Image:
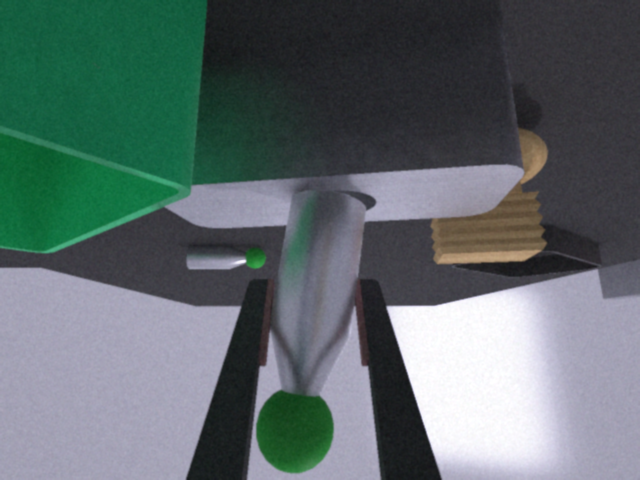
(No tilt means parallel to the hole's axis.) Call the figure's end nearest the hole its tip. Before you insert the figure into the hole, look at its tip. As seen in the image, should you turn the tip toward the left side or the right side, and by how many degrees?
The left side, 9 degrees

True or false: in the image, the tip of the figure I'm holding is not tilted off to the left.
True

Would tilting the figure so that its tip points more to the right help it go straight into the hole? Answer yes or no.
no

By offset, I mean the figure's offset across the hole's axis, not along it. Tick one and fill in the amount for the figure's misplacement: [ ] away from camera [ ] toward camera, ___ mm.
Toward camera, 7.2 mm

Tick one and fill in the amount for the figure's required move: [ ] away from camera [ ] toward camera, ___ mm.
Away from camera, 7.2 mm

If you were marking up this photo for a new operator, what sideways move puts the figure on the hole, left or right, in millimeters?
Right, 3.5 mm

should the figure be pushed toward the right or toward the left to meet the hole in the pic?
toward the right
